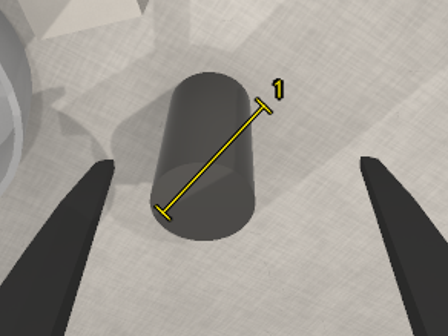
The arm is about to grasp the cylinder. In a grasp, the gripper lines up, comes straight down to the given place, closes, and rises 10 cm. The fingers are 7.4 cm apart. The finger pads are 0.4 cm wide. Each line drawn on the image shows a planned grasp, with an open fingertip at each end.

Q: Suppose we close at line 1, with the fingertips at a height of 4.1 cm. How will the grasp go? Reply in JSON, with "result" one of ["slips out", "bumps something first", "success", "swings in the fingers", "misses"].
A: {"result": "success"}
